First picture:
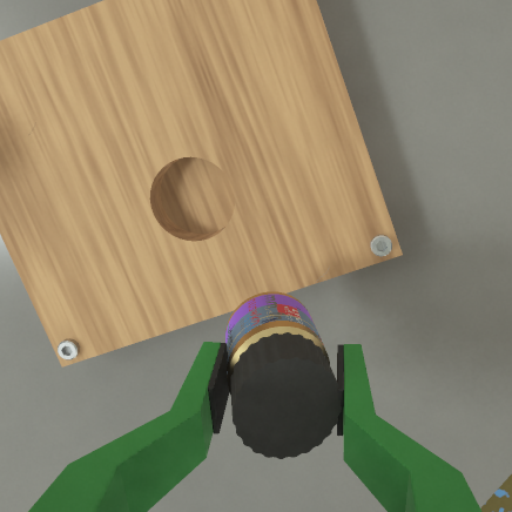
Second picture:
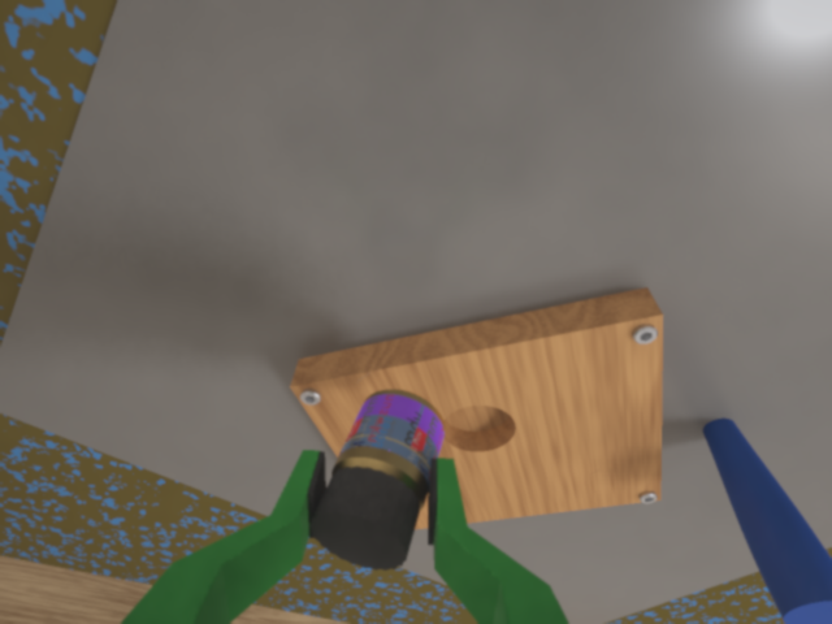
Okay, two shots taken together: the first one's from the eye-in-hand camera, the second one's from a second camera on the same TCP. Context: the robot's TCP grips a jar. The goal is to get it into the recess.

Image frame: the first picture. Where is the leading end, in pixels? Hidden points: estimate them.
(269, 330)
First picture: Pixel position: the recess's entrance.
(192, 199)
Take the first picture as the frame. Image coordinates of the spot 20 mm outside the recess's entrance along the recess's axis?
(172, 212)
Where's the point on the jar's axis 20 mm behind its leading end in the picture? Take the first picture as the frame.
(277, 365)
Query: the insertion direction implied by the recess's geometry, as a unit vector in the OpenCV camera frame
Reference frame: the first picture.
[0.03, -0.17, 0.99]
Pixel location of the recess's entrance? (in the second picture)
(478, 429)
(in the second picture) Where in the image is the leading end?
(405, 415)
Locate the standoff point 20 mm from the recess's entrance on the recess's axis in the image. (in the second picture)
(482, 478)
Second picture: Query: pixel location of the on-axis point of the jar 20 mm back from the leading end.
(383, 473)
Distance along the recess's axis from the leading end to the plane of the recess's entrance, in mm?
22 mm
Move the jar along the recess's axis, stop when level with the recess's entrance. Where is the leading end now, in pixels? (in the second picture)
(408, 360)
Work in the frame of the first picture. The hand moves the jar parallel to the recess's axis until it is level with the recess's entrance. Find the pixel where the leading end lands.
(278, 301)
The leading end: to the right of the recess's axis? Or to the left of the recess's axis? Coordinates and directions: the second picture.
left
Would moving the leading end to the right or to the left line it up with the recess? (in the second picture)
right
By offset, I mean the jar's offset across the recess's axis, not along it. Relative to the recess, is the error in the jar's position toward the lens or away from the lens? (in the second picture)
Toward the lens
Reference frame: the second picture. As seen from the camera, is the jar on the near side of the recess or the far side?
near
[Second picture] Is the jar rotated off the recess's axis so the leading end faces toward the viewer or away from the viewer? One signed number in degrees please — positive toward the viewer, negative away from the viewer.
-2.0
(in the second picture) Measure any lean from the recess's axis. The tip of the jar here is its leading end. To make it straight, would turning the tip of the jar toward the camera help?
Yes
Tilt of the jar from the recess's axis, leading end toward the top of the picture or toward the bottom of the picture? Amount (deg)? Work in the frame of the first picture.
0.7° up
